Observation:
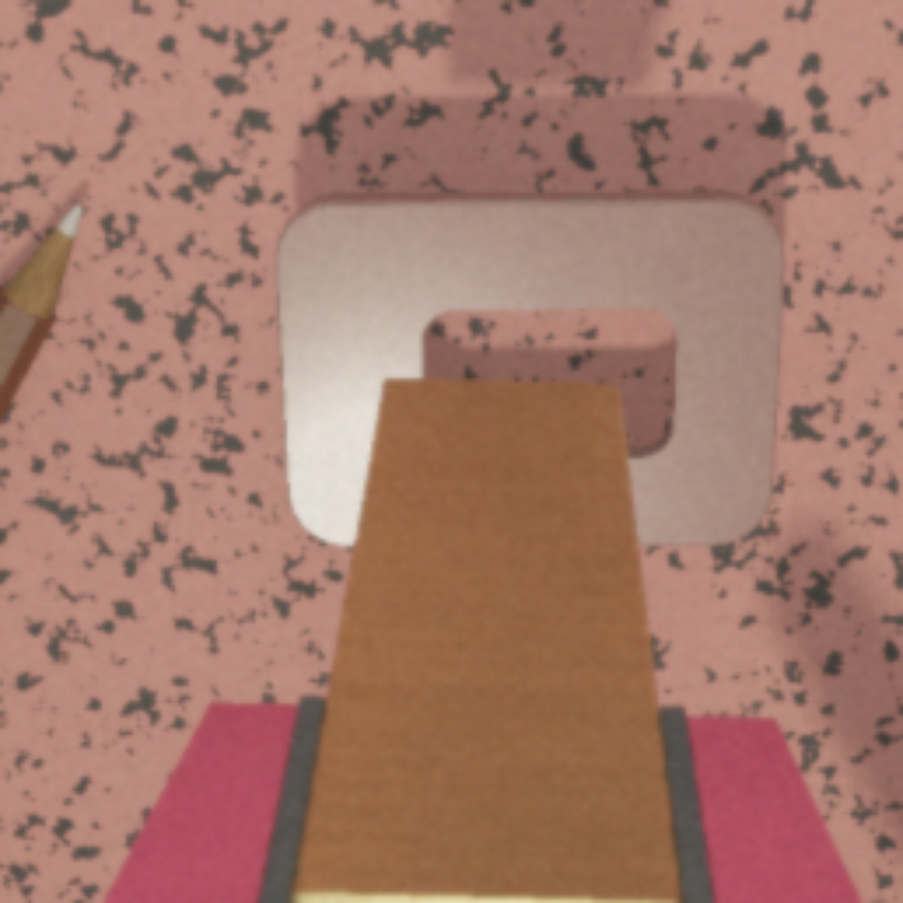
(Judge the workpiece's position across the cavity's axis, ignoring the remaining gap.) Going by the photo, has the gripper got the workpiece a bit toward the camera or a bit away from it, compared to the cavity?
A bit toward the camera, 8.5 mm.
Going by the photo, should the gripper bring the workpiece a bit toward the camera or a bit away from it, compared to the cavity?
A bit away from the camera, 8.5 mm.
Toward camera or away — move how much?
8.5 mm away from the camera.
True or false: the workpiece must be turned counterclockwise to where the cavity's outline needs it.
True
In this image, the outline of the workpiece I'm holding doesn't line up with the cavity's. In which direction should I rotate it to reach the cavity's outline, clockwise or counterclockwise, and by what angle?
Counterclockwise, 2°.
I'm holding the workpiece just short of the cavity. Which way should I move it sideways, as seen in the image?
Right.
